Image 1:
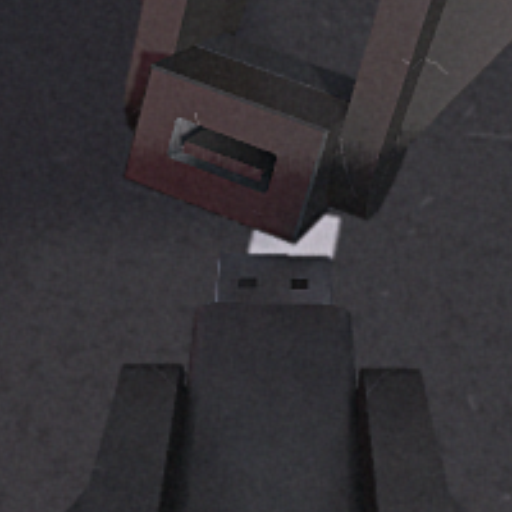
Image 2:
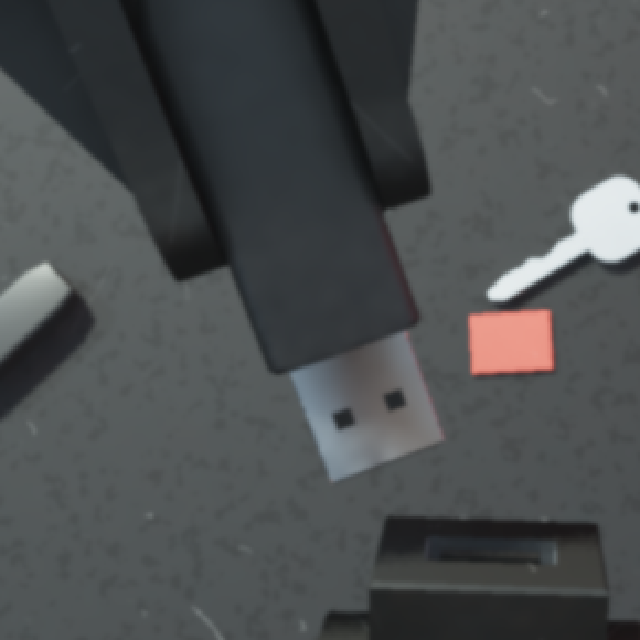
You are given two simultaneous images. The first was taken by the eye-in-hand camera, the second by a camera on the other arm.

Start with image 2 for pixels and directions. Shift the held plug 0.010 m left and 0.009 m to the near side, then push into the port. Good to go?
No. That move goes the wrong way. Tilt the held plug's tail end 20° right and 11° to the near side, pivoting on its tip. Twist it 12° clockwise, as seen from its tail end. Move the held plug 0.010 m right and 0.009 m to the near side. Then push it straight in.

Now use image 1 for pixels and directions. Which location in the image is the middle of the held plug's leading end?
(274, 270)

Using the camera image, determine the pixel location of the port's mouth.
(221, 155)

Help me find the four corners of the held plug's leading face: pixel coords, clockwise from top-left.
(217, 251), (330, 253), (329, 288), (217, 286)

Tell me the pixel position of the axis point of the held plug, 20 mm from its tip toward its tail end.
(271, 391)

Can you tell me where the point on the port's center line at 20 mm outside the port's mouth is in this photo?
(147, 205)

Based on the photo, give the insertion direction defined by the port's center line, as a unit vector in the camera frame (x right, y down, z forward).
[0.30, -0.22, 0.93]

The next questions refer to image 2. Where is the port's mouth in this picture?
(490, 550)

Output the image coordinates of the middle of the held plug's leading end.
(387, 459)

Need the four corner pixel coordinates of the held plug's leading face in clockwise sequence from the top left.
(330, 476), (441, 435), (446, 442), (331, 485)

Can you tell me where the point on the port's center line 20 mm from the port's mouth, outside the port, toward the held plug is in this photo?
(497, 350)

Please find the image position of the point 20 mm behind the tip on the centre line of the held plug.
(317, 270)

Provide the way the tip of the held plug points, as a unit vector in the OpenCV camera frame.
[0.32, 0.93, 0.15]

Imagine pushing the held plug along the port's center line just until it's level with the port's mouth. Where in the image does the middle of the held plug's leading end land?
(387, 509)

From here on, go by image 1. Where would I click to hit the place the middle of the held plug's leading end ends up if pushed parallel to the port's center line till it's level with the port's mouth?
(290, 253)
